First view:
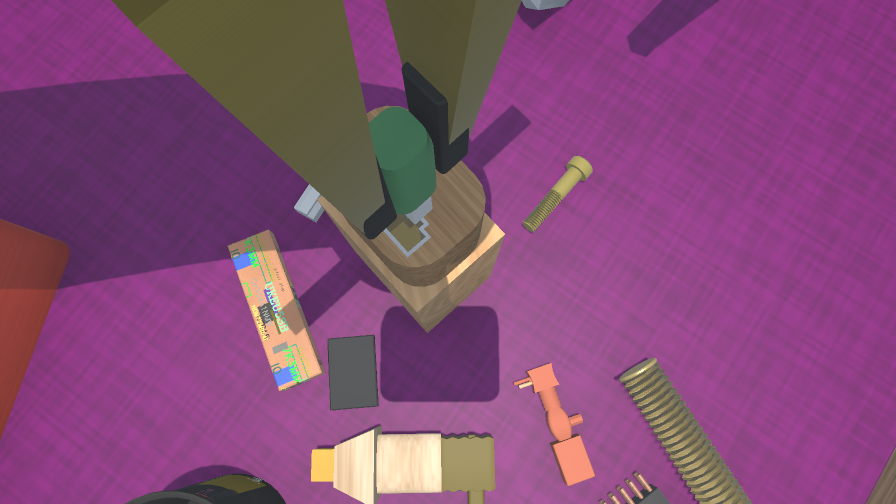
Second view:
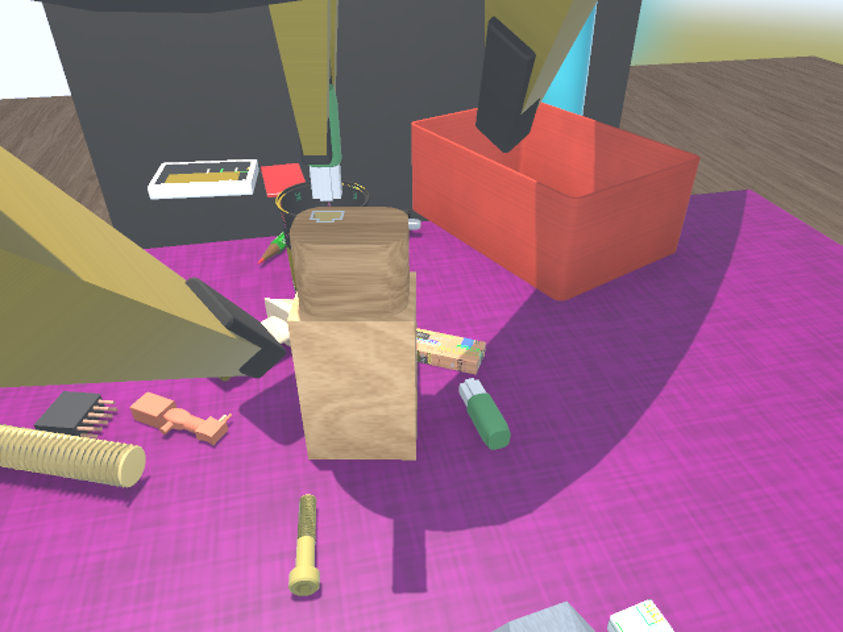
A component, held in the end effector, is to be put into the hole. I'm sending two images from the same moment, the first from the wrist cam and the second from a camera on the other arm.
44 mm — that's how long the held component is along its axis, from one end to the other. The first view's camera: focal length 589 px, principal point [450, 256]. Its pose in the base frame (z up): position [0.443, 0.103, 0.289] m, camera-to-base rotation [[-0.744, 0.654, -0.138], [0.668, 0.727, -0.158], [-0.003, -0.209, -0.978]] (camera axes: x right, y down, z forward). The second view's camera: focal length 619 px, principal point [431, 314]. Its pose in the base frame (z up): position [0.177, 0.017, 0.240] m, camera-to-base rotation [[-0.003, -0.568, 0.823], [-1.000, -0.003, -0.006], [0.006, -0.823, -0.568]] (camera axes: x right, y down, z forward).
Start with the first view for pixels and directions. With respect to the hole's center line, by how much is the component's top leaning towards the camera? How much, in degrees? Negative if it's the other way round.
0.1
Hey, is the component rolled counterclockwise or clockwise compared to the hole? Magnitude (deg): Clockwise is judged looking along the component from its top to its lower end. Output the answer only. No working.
1.8° counterclockwise
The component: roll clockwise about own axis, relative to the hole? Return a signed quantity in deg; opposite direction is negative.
-1.8
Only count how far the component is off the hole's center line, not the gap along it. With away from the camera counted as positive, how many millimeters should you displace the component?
-4.0 mm
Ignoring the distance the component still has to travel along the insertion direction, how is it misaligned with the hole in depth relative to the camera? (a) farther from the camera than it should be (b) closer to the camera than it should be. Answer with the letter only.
a
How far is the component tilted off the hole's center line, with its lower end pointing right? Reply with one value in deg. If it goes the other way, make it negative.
0.3
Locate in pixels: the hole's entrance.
[403, 229]
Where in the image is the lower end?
[409, 202]
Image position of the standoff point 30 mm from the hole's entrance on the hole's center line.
[393, 198]
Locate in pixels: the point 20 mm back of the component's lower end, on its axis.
[403, 178]
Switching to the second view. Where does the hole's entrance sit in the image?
[327, 215]
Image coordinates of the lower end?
[327, 195]
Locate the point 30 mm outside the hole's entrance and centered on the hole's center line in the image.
[320, 148]
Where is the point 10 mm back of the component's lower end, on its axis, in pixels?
[325, 173]
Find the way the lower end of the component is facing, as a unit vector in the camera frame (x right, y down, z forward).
[-0.01, 0.83, 0.56]
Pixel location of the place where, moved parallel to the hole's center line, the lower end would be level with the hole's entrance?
[330, 220]
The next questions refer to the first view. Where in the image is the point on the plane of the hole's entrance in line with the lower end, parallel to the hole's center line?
[412, 213]
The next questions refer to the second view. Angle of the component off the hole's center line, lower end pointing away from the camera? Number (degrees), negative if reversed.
-0.3
